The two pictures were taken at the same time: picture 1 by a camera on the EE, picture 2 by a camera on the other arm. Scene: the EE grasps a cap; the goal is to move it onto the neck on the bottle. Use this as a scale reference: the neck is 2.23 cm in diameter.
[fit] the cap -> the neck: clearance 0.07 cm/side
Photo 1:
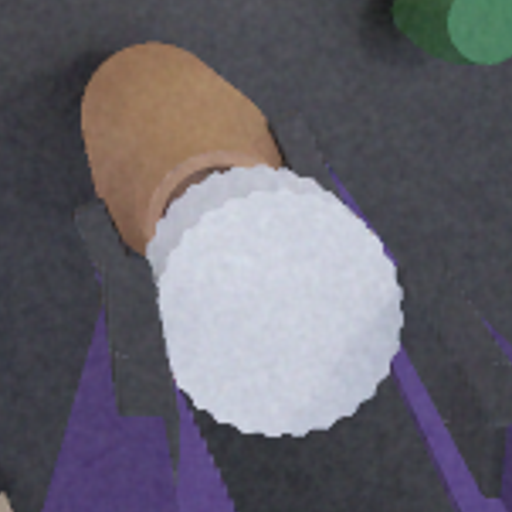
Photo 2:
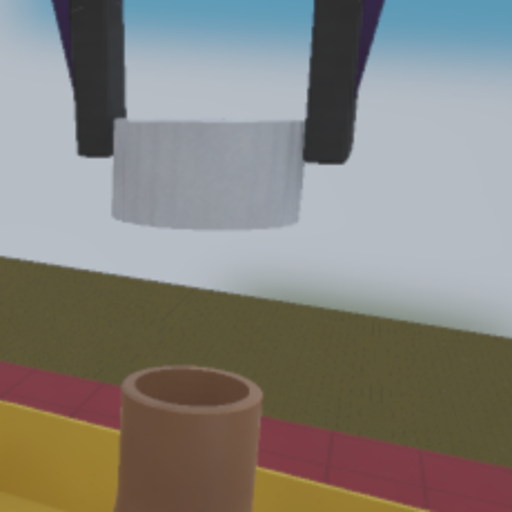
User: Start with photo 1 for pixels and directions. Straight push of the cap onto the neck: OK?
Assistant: Yes. It's lined up and straight, so guide it straight on.
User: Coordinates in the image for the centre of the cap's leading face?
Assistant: (256, 277)
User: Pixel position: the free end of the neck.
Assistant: (223, 228)
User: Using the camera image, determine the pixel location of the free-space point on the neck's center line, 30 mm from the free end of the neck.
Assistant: (260, 288)
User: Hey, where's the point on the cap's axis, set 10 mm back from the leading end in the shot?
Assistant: (271, 302)
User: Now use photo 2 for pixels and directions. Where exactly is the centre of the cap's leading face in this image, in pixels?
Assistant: (202, 217)
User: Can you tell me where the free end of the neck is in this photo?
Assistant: (191, 386)
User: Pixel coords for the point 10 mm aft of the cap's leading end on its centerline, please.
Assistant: (207, 149)
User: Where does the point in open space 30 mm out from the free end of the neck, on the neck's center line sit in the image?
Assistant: (203, 197)
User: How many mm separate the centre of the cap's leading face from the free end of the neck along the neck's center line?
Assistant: 27 mm
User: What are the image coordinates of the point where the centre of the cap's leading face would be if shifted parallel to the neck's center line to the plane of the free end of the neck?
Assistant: (191, 385)
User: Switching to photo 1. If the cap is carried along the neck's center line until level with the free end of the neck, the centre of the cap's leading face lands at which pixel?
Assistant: (223, 225)
